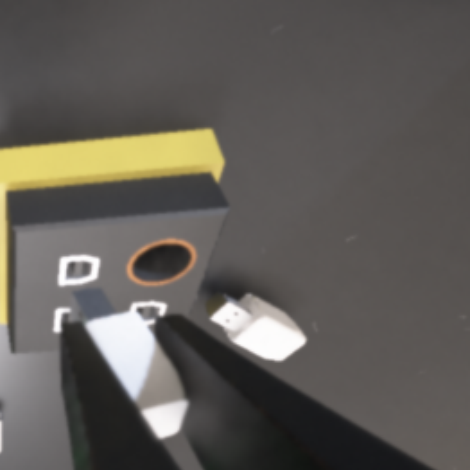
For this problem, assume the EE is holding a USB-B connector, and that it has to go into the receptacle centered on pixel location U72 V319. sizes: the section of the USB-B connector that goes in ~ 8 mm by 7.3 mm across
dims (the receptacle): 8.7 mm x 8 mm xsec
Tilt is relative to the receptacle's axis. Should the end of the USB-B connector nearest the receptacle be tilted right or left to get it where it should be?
right
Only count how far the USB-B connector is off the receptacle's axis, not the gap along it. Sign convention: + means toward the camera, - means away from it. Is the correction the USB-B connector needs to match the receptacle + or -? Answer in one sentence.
The correction is -.
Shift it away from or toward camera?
Away
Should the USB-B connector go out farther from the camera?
Yes
